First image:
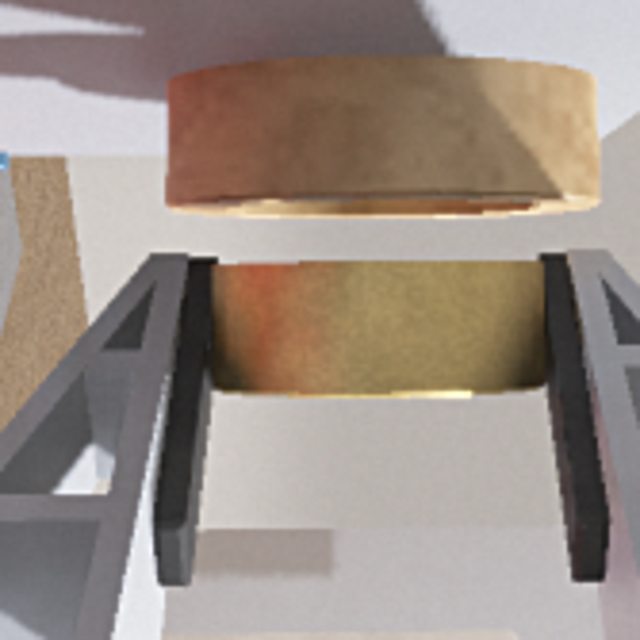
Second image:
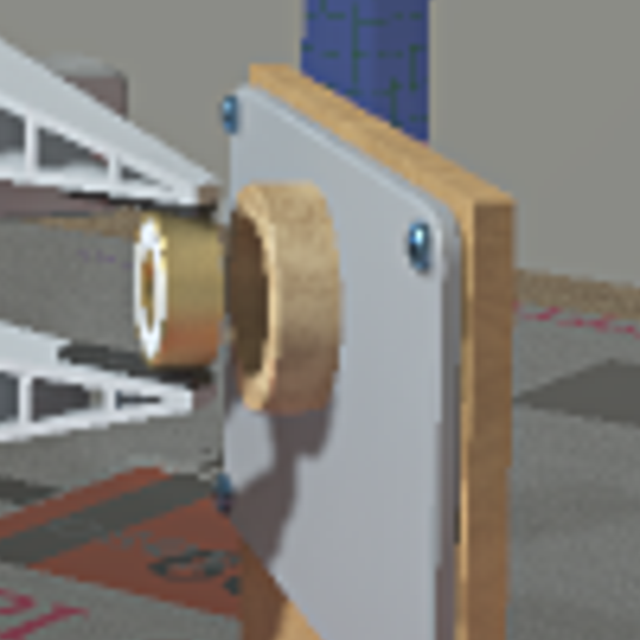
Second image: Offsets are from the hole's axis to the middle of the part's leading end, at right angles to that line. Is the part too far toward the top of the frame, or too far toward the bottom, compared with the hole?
Too far toward the top

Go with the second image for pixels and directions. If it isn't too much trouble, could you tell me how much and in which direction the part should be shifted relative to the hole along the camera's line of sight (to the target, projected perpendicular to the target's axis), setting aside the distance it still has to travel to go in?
11 mm toward the camera

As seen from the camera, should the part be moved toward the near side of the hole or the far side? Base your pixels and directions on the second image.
near

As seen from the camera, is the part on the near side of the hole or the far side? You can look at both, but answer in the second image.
far
